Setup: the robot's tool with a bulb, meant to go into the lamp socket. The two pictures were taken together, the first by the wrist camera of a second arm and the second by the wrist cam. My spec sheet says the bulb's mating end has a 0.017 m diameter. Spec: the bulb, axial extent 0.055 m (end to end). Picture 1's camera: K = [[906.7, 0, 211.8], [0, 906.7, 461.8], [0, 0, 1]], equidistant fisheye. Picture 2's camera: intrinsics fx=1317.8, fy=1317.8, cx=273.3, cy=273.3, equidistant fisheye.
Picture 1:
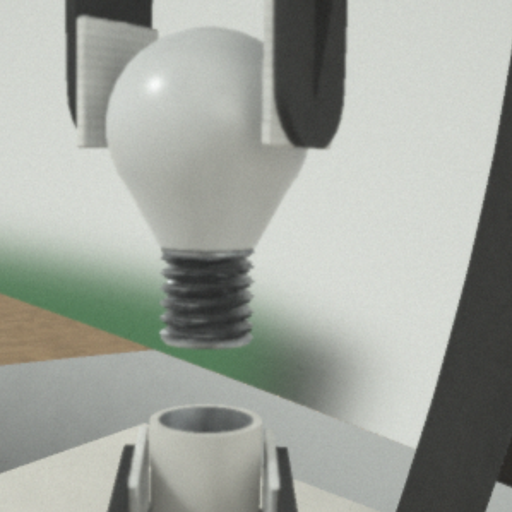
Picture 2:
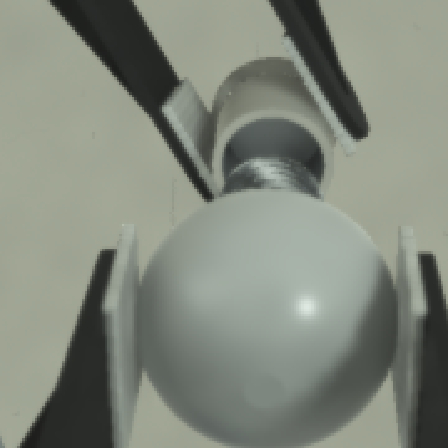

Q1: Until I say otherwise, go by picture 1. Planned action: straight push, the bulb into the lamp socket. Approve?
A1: Yes. It's lined up and straight, so push it straight in.
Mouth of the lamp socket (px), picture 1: (205, 419)
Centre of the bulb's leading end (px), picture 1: (206, 340)
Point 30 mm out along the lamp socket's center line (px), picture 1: (207, 255)
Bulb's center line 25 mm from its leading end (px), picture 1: (207, 200)
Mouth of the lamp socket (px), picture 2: (272, 165)
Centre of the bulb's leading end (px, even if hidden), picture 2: (271, 201)
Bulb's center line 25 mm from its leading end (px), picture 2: (268, 275)
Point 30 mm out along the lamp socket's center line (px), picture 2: (269, 244)
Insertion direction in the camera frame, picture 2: [0.01, -0.47, 0.88]
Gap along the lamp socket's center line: 14.7 mm
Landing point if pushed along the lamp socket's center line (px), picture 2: (272, 165)
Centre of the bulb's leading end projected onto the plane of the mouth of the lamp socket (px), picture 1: (205, 419)
